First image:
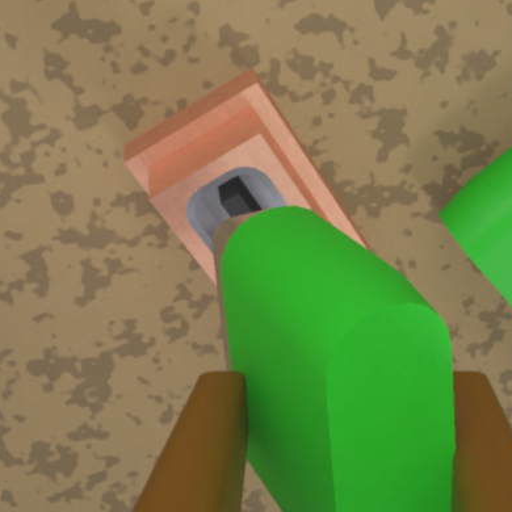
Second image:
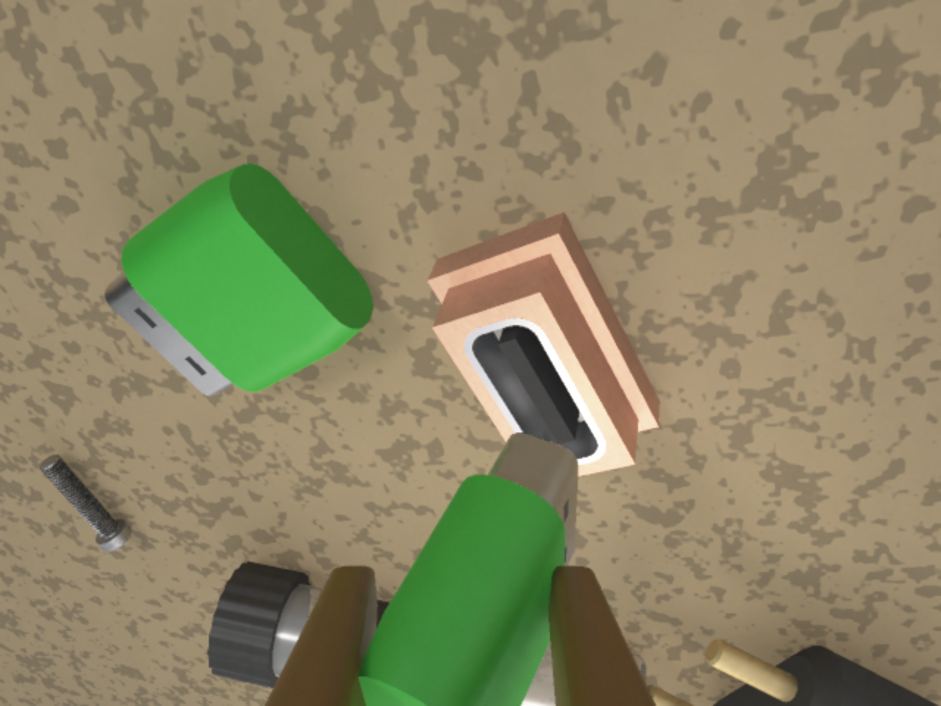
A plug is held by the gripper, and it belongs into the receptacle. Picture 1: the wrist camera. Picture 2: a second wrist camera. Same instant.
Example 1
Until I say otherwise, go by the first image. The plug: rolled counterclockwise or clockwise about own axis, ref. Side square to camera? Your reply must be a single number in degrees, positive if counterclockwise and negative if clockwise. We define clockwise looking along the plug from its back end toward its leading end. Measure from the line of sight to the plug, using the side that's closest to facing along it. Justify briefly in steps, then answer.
Across its leading end, its midline runs from (220, 321) to (292, 301)
Square to the camera, that would run from (228, 338) to (284, 284)
So it's rolled about 33° clockwise
So: -33

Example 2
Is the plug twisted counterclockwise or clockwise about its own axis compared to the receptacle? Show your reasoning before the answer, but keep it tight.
Across its leading end, its midline runs from (220, 321) to (292, 301)
Matched to the receptacle, that would run from (226, 336) to (286, 286)
So it's rolled about 28° clockwise
So: Clockwise

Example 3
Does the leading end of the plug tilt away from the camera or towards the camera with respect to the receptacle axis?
Away

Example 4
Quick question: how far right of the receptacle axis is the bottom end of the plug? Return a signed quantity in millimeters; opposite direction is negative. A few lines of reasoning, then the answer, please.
Leading end at (256, 311), receptacle at (269, 255)
Gap along the axis ≈ 13.7 mm
Pushed straight in, it lands at (242, 243)
Its miss has a component of 23.0 px left
Scale that way ≈ 8.73 px/mm
Offset = 23.0 / 8.73 = 2.6 mm
So: -2.6

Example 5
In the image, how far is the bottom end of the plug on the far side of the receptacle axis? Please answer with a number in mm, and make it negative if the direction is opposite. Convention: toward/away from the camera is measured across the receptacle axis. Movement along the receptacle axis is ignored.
-2.4
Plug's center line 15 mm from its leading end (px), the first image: (318, 377)
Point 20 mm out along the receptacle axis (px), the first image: (295, 361)
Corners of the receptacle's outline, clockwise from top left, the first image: (185, 205), (251, 166), (345, 300), (285, 335)
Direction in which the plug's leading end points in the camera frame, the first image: [-0.45, -0.22, 0.87]
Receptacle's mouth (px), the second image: (536, 398)
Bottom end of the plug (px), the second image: (544, 496)
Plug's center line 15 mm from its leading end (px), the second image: (484, 612)
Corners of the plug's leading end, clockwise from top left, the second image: (509, 425), (580, 450), (574, 558), (514, 534)
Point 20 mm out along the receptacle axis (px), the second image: (508, 524)
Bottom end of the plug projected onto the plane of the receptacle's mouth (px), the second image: (560, 413)

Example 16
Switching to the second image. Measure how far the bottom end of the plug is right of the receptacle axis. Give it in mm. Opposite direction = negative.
3.1

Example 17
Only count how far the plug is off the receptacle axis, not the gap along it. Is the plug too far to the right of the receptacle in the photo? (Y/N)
Y
